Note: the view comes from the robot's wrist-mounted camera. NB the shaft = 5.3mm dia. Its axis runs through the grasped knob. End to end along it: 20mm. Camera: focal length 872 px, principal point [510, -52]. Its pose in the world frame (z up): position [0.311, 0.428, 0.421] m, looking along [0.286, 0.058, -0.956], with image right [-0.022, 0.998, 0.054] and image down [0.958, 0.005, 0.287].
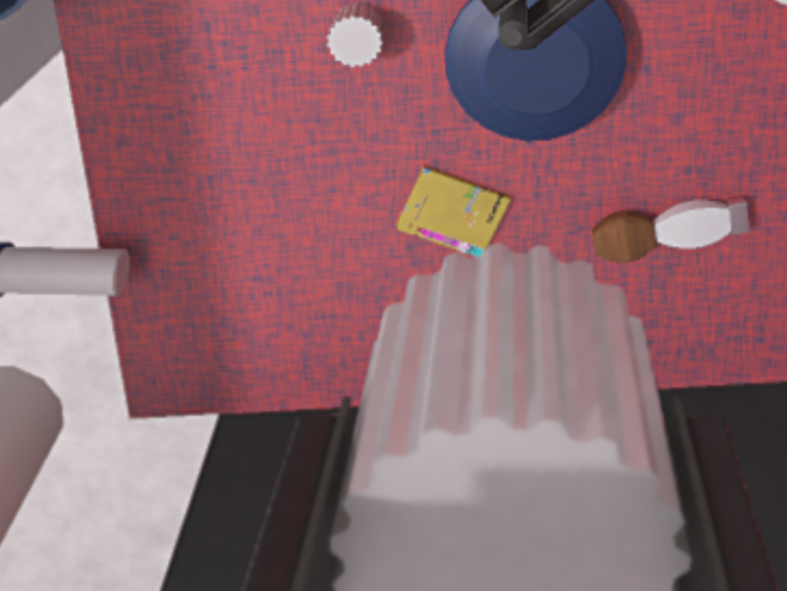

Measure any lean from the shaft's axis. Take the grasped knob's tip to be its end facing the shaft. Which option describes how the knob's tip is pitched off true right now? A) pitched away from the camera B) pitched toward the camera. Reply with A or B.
B
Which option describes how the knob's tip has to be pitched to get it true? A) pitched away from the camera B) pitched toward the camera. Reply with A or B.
A
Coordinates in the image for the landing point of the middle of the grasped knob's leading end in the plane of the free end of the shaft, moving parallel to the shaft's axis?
[512, 87]
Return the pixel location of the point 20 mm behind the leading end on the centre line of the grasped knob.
[509, 559]
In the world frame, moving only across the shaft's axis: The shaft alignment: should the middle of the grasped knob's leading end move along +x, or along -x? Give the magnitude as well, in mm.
-x, 9.1 mm
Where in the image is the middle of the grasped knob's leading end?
[511, 363]
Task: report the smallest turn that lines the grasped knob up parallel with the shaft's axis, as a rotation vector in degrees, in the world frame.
[0, -3, 0]
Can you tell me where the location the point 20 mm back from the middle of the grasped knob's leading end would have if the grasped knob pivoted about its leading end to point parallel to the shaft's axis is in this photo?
[510, 549]
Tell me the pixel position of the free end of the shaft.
[513, 37]
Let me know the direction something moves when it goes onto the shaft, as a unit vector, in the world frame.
[0.07, 0.06, -1.00]
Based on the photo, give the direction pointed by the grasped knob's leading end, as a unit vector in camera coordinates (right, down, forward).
[0.01, -0.27, 0.96]
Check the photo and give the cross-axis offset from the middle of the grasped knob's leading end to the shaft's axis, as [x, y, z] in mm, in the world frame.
[-9.1, -0.1, -0.6]
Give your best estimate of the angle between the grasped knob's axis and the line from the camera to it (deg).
41°
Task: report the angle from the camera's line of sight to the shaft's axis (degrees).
19°
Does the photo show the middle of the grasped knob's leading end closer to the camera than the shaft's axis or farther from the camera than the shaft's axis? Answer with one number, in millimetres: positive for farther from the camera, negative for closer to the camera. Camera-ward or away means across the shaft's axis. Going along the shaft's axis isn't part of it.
9.1
